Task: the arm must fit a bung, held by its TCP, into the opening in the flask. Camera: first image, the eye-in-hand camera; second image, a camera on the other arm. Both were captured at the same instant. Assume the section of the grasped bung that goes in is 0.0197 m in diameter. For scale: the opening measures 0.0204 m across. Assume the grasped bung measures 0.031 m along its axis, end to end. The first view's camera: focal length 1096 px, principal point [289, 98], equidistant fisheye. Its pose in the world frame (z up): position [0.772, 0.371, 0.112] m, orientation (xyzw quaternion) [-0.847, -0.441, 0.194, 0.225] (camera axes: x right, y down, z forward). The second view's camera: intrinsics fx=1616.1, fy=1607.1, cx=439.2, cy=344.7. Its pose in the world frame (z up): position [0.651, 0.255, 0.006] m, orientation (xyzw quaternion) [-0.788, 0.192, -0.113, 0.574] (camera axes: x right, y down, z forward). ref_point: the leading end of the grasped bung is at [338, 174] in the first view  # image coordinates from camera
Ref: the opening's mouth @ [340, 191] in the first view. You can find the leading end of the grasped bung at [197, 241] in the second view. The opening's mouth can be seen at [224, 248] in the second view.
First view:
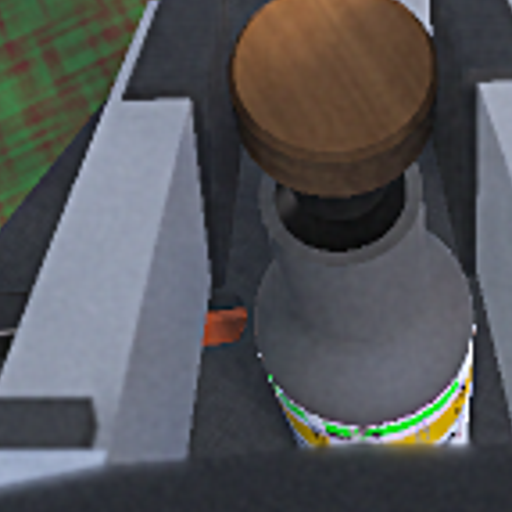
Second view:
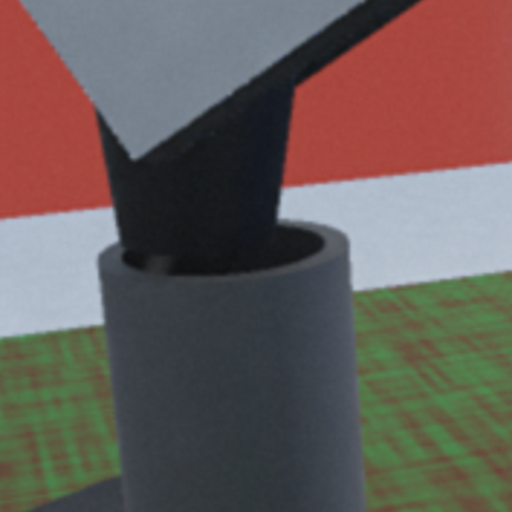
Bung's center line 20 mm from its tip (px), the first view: [335, 107]
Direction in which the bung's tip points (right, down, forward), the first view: [0.06, 0.51, 0.86]
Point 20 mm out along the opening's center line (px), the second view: [206, 48]
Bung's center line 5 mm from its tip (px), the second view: [196, 192]
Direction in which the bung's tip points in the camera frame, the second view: [-0.01, 0.97, 0.26]
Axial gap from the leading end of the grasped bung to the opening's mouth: 0.8 mm
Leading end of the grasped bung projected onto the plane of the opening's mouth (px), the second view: [198, 249]
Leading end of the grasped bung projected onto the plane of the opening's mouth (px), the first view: [339, 176]

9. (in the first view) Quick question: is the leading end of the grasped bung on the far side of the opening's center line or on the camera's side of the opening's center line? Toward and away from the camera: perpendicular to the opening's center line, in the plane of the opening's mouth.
Far side

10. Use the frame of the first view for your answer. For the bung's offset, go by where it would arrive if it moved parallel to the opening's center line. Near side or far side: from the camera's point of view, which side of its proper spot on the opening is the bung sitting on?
Far side

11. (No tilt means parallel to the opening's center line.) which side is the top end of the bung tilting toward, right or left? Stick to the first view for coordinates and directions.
right

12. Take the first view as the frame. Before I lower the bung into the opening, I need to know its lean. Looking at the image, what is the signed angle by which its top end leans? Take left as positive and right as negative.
-3°

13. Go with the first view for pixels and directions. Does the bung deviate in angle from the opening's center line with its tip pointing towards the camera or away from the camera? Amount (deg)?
3° away

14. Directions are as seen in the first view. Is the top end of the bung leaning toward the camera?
Yes

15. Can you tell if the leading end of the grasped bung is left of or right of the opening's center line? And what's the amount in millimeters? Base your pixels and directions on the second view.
2.5 mm left

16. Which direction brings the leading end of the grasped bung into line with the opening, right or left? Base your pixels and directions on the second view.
Right
